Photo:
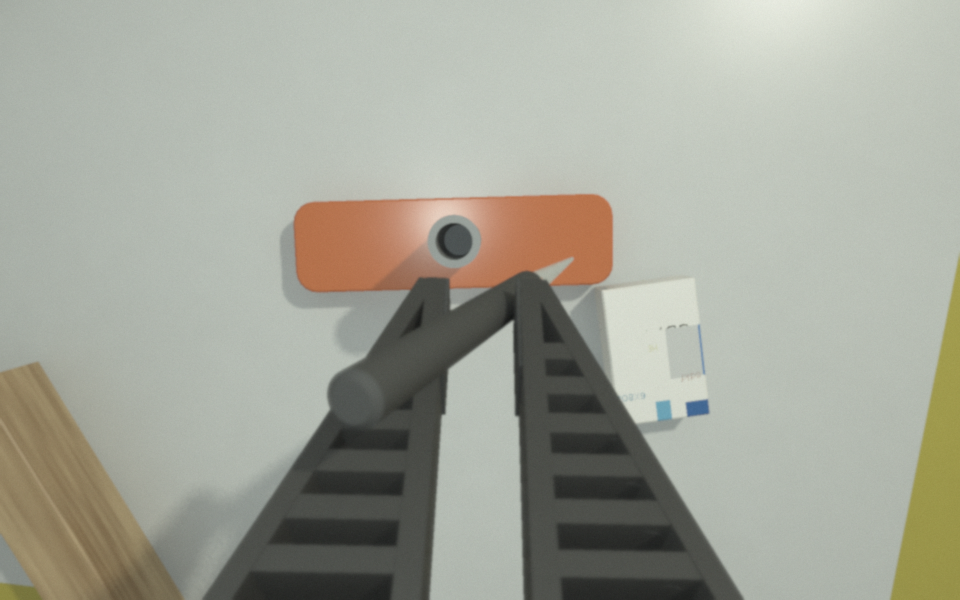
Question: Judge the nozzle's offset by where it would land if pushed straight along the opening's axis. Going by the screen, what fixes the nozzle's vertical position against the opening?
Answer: Bring it higher
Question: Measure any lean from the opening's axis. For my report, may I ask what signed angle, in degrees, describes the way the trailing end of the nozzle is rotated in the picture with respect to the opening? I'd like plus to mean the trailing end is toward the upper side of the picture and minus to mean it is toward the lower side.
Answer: -6°
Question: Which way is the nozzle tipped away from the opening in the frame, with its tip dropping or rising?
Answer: rising
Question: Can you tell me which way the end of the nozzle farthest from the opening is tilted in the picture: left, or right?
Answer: Left
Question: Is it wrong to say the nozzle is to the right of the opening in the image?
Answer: No
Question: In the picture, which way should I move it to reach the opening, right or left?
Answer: left
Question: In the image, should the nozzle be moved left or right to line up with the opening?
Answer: Left
